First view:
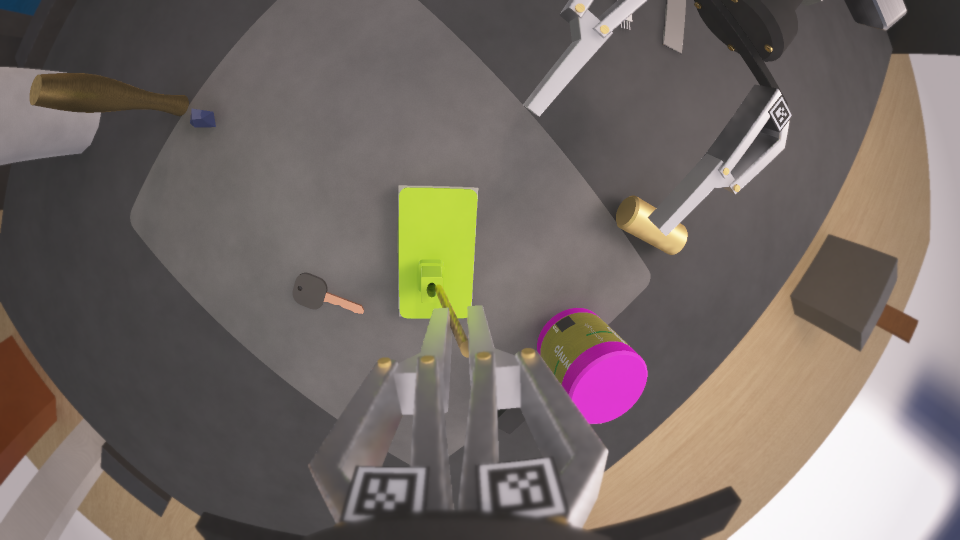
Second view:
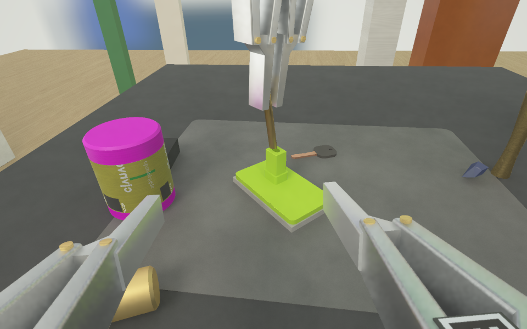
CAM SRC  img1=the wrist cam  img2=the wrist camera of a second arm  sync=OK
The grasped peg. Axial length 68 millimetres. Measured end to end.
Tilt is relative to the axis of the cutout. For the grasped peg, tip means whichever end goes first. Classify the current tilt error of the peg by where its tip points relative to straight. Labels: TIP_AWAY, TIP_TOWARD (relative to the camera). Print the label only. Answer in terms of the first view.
TIP_TOWARD

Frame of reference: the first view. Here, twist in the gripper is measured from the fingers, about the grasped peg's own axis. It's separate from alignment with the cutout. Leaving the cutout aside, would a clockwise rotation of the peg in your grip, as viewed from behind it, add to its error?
No

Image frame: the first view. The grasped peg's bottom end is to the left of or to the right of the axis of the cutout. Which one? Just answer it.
right

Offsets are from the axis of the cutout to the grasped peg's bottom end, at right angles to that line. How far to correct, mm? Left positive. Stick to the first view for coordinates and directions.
4.7 mm

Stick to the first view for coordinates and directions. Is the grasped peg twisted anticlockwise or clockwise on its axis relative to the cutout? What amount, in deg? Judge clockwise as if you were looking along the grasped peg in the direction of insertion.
anticlockwise, 20.1°

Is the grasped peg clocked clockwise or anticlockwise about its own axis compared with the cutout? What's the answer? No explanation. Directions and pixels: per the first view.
anticlockwise

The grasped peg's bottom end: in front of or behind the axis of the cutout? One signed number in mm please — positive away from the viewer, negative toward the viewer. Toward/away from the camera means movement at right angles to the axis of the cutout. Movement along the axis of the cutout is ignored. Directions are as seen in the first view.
-1.1

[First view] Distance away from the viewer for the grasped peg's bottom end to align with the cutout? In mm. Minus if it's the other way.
1.1

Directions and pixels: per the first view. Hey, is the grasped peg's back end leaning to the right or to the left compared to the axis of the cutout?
right

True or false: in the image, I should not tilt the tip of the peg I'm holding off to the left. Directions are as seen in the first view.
True
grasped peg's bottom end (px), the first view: [439, 290]
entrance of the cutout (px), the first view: [431, 290]
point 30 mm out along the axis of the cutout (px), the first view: [432, 309]
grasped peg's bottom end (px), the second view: [273, 147]
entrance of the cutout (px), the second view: [276, 150]
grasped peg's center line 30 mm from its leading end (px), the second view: [269, 119]
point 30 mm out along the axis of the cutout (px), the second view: [276, 121]
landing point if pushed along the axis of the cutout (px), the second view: [273, 152]
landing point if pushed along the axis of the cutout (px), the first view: [439, 287]

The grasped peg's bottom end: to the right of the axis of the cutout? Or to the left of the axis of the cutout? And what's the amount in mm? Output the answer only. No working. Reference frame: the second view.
left, 2.6 mm

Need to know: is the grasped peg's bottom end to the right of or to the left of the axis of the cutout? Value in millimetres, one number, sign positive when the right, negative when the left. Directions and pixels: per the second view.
-2.6
